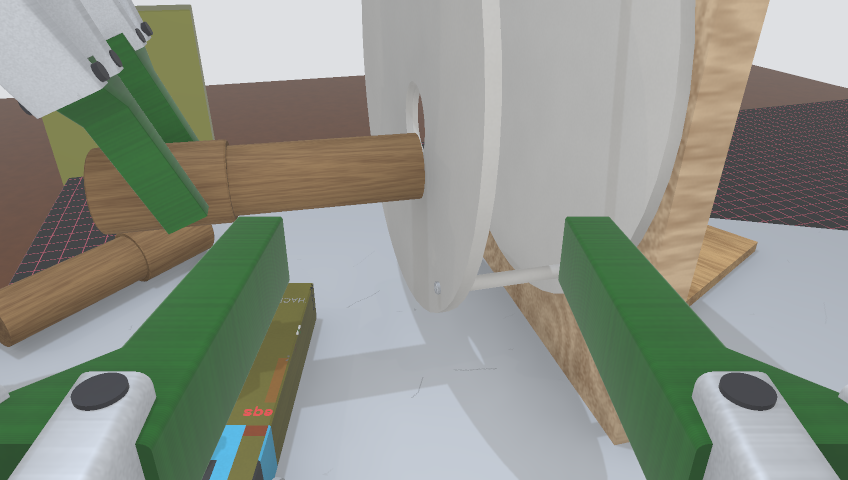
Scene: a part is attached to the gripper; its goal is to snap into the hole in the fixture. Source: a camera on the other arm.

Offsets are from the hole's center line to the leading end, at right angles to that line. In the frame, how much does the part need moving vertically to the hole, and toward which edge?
15.1 mm, toward the top edge
